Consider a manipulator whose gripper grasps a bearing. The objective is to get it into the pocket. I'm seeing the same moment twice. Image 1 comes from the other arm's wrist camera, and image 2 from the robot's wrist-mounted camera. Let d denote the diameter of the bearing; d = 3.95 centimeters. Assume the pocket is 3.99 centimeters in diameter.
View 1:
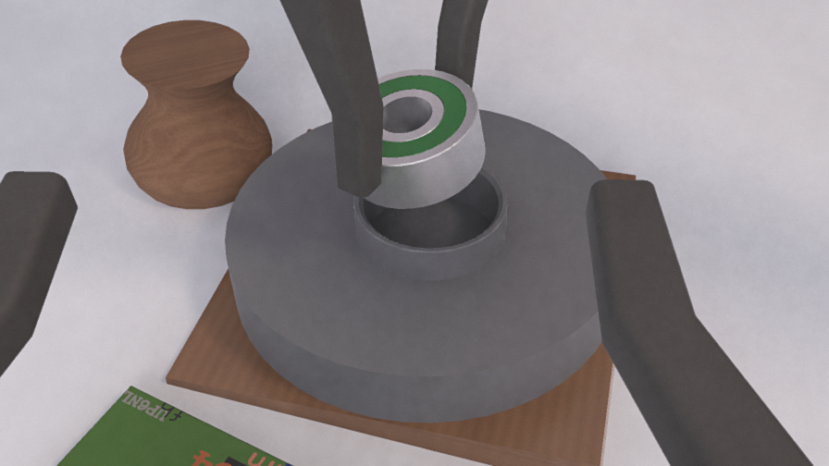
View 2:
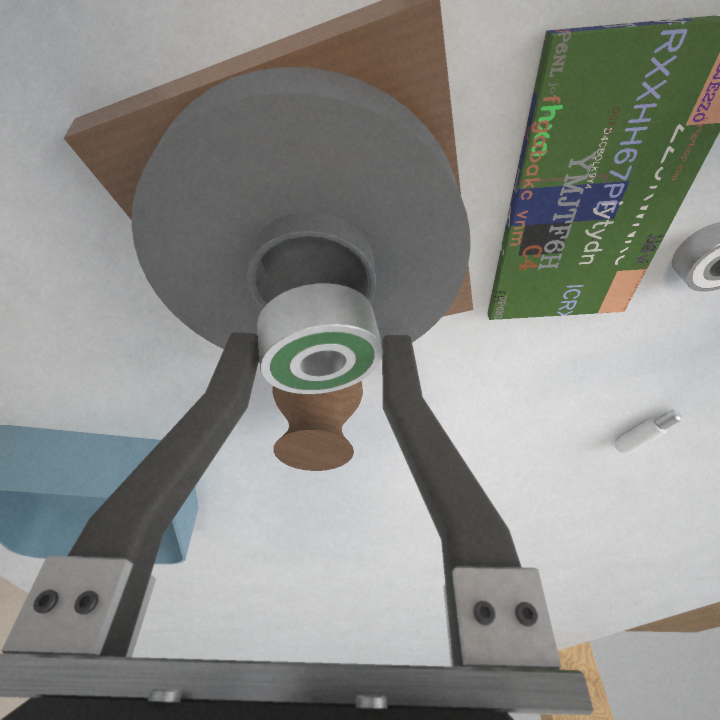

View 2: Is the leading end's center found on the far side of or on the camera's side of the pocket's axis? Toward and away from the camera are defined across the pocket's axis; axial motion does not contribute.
Far side

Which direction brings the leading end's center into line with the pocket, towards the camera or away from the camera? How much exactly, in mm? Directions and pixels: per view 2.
3.5 mm towards

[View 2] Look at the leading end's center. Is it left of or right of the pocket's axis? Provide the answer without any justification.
Right

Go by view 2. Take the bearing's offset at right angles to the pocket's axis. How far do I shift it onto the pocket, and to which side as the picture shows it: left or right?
2.2 mm to the left

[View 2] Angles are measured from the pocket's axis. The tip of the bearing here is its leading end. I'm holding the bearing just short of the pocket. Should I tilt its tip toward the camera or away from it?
Away from the camera.

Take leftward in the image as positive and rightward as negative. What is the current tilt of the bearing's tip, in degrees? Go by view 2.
9.6°

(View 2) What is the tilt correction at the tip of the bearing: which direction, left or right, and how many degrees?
Right, 9.6°

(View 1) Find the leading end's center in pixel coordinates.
(415, 157)

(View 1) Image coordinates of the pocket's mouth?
(430, 198)

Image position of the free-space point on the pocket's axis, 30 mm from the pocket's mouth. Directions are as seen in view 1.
(430, 114)

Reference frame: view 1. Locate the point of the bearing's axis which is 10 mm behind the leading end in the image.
(409, 131)

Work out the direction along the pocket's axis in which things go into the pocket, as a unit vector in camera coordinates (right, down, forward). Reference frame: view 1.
[0.02, 0.74, 0.68]

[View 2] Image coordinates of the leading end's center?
(316, 324)

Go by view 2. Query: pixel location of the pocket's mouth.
(312, 286)

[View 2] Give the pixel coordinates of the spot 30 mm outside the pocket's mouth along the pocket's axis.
(308, 352)

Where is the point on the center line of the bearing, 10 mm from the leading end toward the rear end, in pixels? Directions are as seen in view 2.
(320, 348)

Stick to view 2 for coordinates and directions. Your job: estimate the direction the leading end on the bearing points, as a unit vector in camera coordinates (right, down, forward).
[-0.19, -0.83, 0.53]

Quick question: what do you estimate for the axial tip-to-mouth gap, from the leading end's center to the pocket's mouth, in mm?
14.7

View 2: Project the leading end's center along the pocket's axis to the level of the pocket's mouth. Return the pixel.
(317, 294)

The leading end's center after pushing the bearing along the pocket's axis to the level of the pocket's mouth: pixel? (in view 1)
(416, 197)
